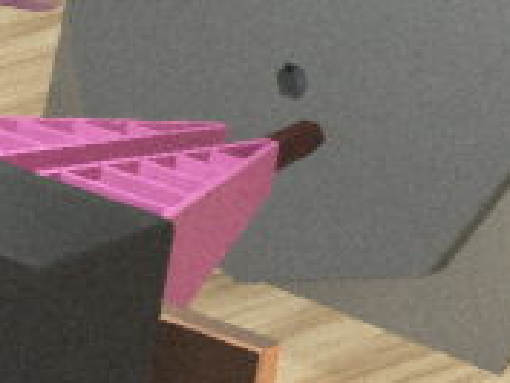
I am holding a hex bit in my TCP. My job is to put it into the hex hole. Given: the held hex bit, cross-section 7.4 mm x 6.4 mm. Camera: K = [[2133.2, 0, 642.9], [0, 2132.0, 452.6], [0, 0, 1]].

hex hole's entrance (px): (291, 81)
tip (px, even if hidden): (309, 135)
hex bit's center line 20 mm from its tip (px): (284, 147)
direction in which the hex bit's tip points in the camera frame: [0.11, -0.27, 0.96]
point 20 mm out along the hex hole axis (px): (249, 91)
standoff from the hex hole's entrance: 6.8 mm
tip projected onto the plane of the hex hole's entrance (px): (322, 131)
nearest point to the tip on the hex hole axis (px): (277, 84)
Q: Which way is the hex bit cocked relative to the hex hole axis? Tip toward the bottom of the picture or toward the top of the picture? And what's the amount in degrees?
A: up, 3 deg
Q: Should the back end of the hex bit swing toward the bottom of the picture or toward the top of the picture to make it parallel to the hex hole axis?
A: up
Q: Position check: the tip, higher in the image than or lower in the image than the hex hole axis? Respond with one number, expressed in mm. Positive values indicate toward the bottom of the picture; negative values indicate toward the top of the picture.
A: 12.2
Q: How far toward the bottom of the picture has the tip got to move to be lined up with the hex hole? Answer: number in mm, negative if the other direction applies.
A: -12.2
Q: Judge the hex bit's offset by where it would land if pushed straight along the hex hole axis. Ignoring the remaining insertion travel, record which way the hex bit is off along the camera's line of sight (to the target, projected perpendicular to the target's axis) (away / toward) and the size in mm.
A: Toward, 4.0 mm
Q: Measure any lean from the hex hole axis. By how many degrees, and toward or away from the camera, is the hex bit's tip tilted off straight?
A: 11 degrees, away from the camera.
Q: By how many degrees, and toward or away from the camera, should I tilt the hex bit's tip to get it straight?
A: 11 degrees, toward the camera.
